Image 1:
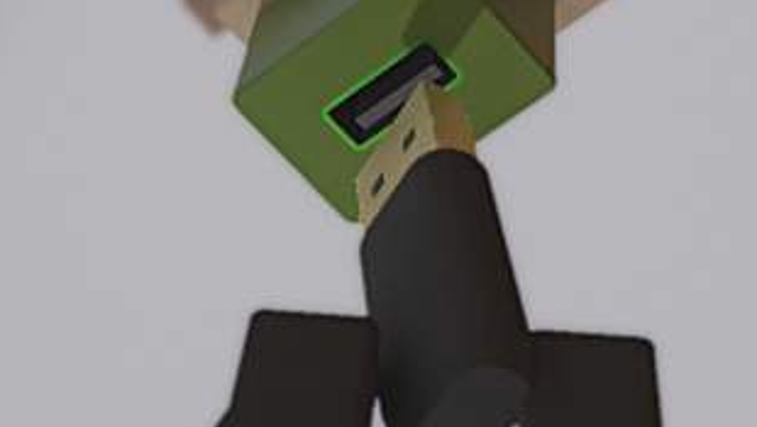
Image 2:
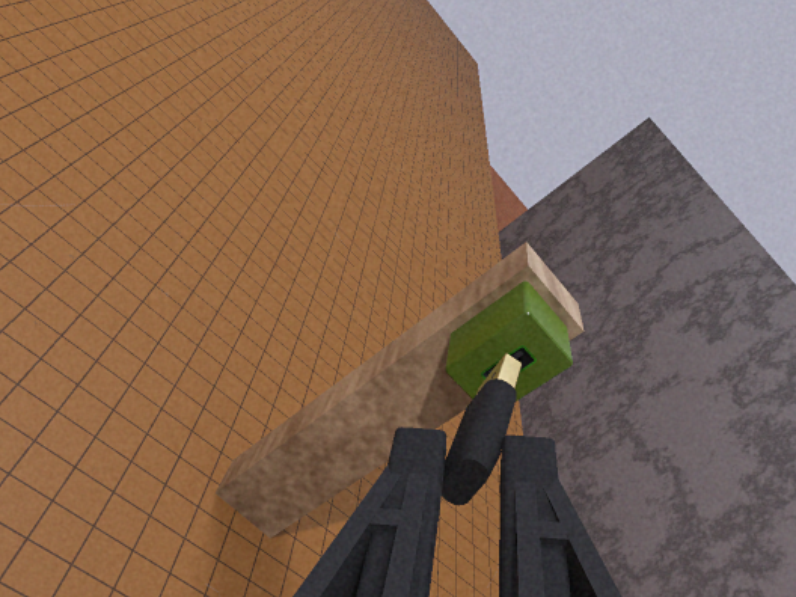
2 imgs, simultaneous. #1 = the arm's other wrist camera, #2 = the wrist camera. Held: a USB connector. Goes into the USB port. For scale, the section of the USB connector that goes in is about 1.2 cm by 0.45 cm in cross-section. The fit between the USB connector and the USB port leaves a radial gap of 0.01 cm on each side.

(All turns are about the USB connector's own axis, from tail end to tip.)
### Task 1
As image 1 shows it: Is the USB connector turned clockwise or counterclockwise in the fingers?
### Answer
Clockwise
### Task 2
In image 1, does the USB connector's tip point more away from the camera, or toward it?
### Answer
Away
